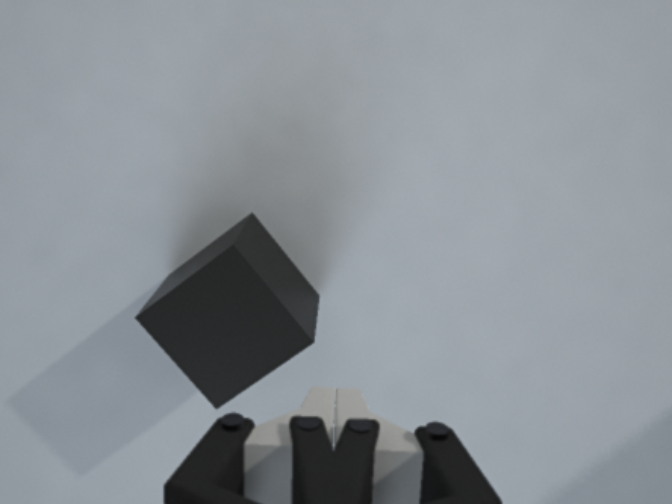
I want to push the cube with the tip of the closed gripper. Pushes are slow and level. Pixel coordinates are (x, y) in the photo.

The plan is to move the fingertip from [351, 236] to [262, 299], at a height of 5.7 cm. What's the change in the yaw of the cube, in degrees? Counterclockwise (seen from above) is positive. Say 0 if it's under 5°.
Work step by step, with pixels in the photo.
In the photo, it goes mostly left.
The center of mass is at [235, 305]. Projected to the push's height, it's at [227, 324].
The push's line passes through the center of mass.
Pushing left, through the center of mass, slides it with almost no turn.
Answer: 0
